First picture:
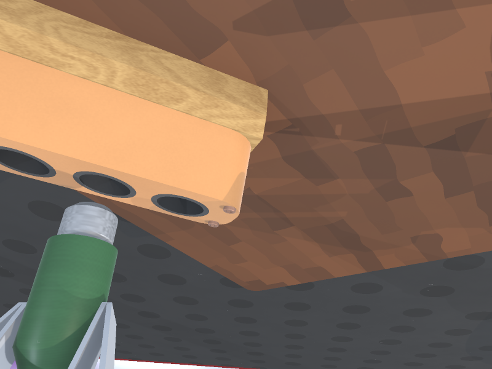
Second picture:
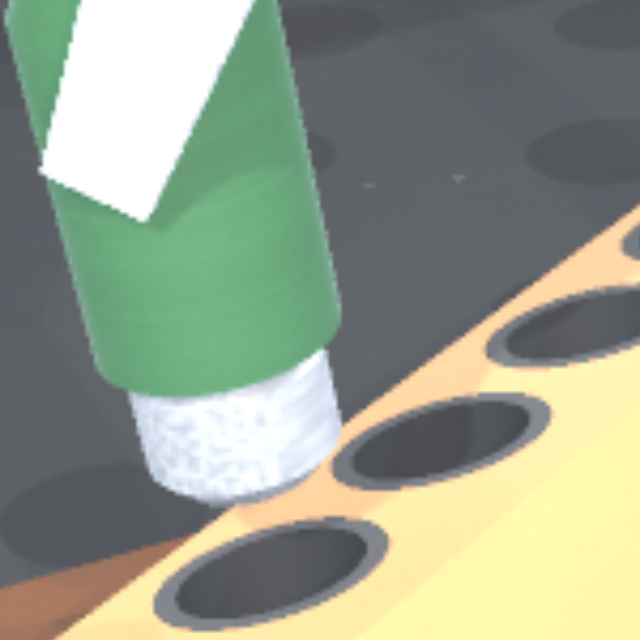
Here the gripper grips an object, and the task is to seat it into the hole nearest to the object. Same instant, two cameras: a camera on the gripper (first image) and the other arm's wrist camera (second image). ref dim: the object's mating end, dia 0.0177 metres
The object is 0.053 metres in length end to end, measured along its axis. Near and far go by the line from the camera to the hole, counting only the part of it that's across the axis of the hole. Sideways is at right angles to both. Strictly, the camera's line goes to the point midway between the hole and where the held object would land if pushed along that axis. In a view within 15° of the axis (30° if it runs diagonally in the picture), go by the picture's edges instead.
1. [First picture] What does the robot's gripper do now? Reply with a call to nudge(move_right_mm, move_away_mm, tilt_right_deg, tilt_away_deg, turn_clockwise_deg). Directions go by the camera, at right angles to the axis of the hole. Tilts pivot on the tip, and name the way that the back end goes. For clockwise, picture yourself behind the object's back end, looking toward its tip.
nudge(0.9, 0.5, -4, 10, 0)
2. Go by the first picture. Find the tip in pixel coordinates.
(93, 210)
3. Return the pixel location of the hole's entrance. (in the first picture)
(105, 185)
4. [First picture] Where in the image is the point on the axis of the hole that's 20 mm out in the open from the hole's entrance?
(87, 238)
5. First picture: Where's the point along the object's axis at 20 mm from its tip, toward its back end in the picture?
(78, 264)
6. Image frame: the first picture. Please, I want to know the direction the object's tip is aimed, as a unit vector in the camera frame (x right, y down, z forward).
[0.03, -0.85, 0.52]
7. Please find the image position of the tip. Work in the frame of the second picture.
(250, 469)
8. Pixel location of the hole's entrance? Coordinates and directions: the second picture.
(271, 572)
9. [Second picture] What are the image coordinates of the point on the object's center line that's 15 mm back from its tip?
(215, 323)
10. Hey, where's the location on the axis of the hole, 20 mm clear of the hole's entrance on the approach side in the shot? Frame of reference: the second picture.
(207, 372)
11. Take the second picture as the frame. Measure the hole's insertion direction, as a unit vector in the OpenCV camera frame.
[0.25, 0.88, 0.41]
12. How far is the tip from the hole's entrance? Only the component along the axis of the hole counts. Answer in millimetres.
10 mm
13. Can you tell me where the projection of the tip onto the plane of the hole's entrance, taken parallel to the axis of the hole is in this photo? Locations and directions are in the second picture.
(281, 568)
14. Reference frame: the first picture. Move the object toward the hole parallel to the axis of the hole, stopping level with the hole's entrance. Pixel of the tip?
(102, 184)
